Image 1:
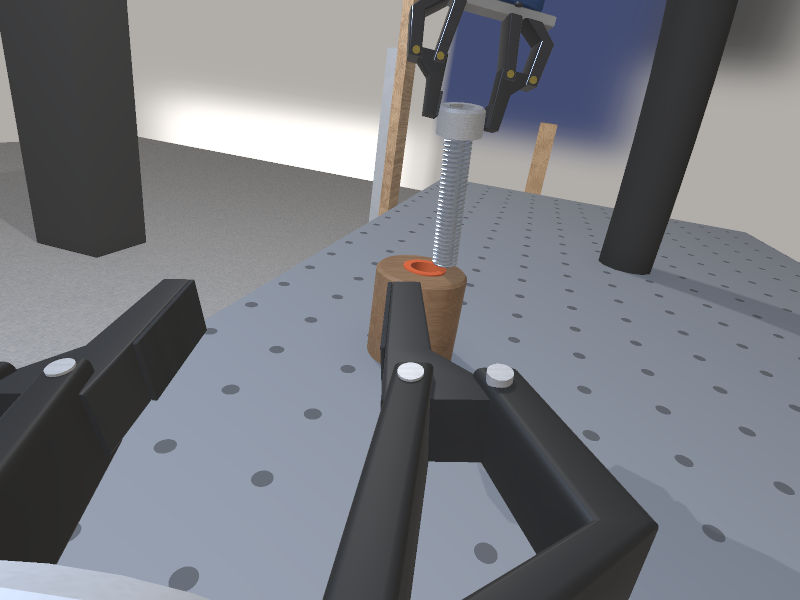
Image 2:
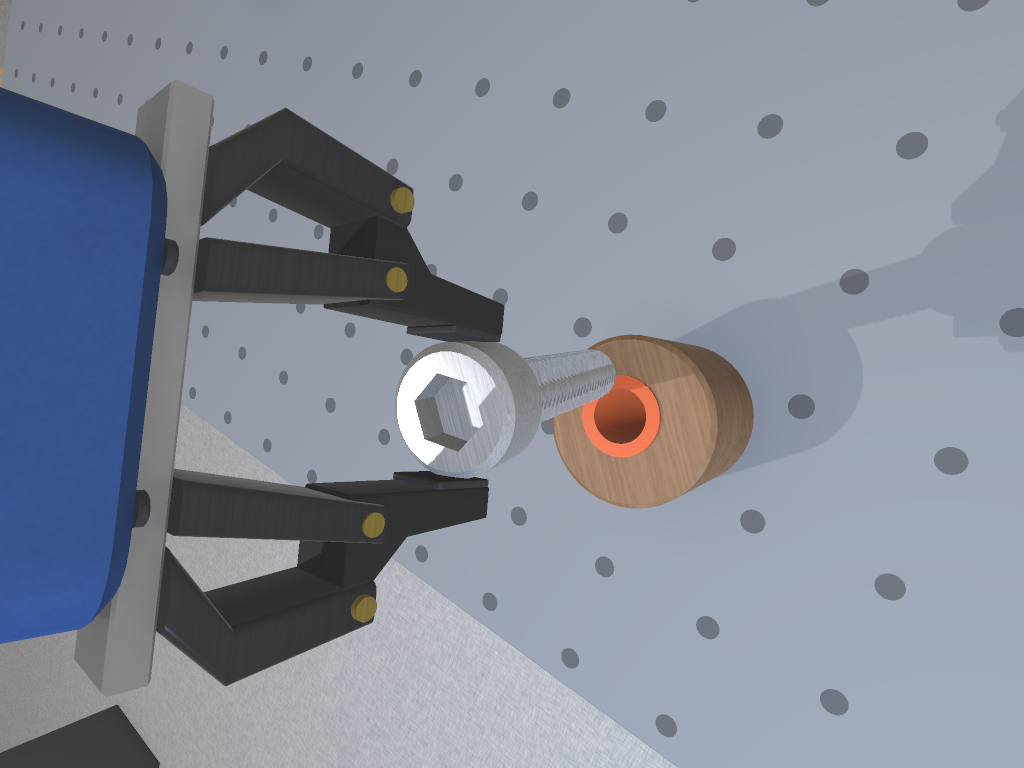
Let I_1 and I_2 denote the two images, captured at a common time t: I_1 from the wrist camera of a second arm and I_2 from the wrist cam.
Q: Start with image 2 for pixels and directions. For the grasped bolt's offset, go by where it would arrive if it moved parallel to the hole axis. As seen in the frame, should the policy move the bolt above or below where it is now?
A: Below
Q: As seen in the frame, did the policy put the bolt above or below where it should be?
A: Above
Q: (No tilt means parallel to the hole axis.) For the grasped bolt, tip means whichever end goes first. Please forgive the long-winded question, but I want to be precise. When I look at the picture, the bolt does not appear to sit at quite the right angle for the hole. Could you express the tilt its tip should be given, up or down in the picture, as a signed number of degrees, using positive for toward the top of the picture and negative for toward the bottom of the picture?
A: -6°
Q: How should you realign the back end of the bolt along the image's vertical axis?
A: Tilt it up
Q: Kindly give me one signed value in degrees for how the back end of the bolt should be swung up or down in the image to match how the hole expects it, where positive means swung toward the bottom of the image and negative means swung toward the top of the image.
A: -6°
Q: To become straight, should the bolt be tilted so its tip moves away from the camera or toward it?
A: It should be tilted so its tip moves toward the camera.
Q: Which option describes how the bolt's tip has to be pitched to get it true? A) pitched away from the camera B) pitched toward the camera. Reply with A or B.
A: B
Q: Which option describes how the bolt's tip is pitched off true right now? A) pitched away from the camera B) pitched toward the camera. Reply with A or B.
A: A
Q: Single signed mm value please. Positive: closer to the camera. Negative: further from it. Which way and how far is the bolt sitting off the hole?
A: -10.0
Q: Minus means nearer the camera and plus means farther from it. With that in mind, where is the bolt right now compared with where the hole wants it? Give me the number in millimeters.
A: +10.0 mm
